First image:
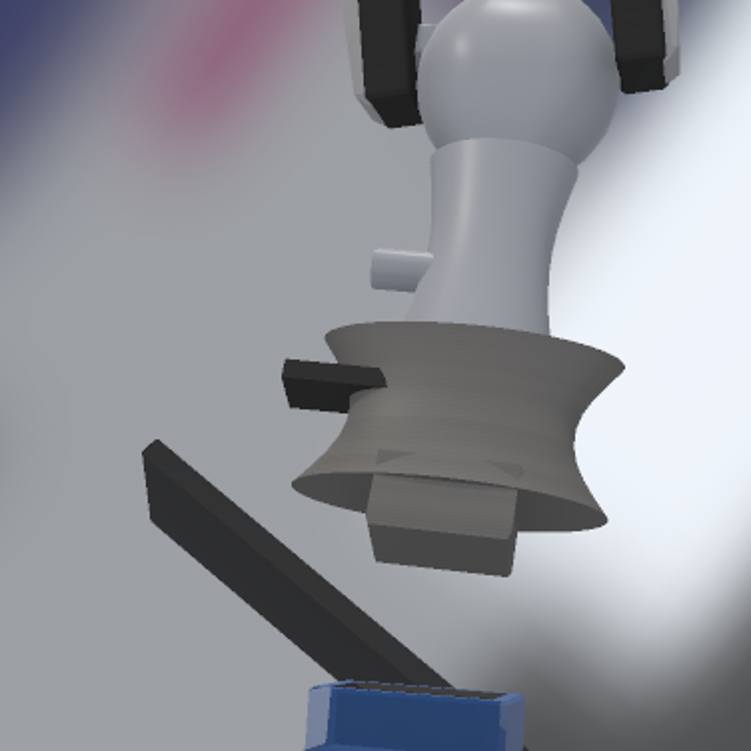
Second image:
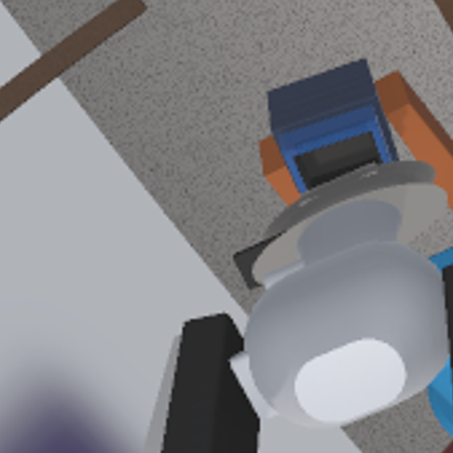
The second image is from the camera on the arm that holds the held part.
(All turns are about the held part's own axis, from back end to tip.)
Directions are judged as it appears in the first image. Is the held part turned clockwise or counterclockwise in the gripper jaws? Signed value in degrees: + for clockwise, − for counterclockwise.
9
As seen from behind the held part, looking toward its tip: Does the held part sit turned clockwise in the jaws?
No
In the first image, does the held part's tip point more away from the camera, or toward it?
Toward
